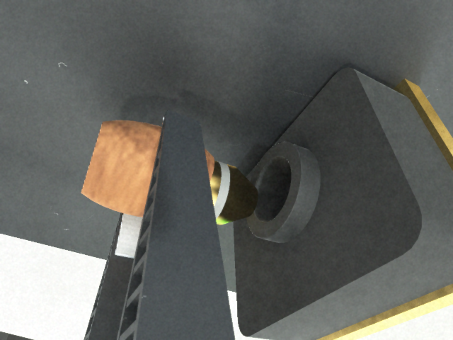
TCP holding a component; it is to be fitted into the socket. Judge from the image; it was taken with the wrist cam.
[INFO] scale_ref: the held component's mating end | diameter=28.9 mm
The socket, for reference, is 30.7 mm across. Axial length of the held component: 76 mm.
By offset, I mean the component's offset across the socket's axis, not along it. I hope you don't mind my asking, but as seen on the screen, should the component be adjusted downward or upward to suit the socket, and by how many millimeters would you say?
Upward, 9 mm

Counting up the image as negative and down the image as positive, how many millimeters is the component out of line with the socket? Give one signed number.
+9 mm

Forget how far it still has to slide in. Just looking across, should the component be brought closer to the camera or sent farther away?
closer

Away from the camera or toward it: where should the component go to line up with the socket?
Toward it

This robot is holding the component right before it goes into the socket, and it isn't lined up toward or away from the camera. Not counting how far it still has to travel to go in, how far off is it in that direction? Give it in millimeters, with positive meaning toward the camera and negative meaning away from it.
-15 mm
